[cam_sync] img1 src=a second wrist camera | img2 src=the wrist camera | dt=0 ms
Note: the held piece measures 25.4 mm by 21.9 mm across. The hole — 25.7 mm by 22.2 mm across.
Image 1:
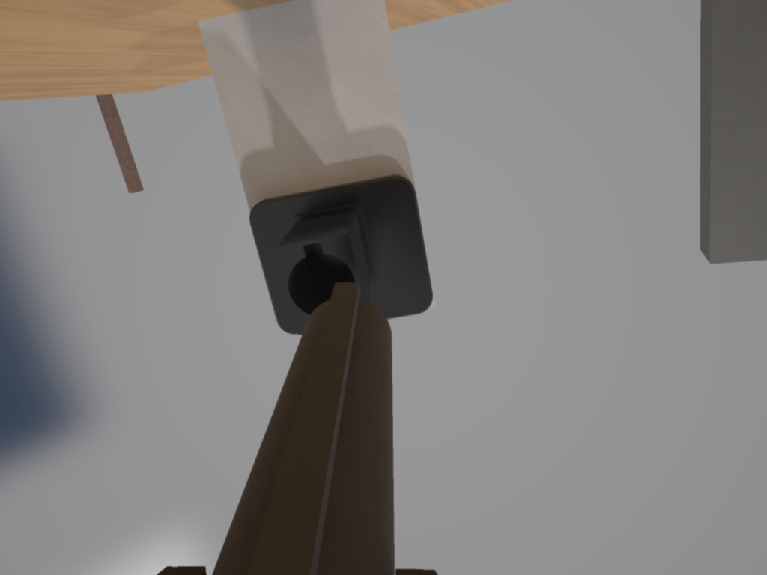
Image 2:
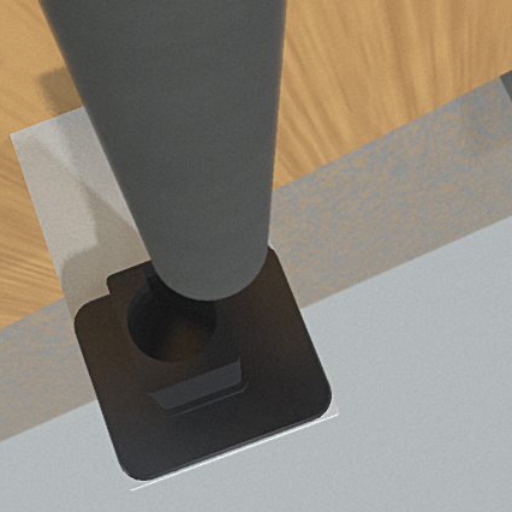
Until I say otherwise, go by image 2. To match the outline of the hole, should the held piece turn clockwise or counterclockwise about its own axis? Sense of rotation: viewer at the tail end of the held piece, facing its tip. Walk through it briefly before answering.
Across its tip, its midline runs from (156, 253) to (260, 235)
Matched to the hole, that would run from (159, 263) to (258, 225)
So it's rolled about 11° clockwise
Answer: counterclockwise
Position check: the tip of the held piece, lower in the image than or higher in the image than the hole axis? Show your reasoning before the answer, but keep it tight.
Tip at (208, 244), hole at (171, 317)
Gap along the axis ≈ 43.1 mm
Pushed straight in, it lands at (218, 303)
Its miss has a component of 13.8 px toward the top of the picture
Scale that way ≈ 3.98 px/mm
Offset = 13.8 / 3.98 = 3.5 mm
Answer: higher
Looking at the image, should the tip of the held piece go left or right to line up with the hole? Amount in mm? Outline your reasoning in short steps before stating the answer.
Tip at (208, 244), hole at (171, 317)
Gap along the axis ≈ 43.1 mm
Pushed straight in, it lands at (218, 303)
Its miss has a component of 46.9 px right
Scale that way ≈ 4.08 px/mm
Offset = 46.9 / 4.08 = 11.5 mm
Answer: 11.5 mm left
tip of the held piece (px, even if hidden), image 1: (348, 335)
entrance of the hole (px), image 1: (321, 286)
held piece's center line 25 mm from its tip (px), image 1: (339, 385)
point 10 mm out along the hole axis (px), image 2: (167, 307)
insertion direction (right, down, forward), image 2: [0.09, 0.17, 0.98]
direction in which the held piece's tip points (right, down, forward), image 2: [0.09, 0.17, 0.98]
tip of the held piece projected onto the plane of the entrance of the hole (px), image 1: (358, 281)
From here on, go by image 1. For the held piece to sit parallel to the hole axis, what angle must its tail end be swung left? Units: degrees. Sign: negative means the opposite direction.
0
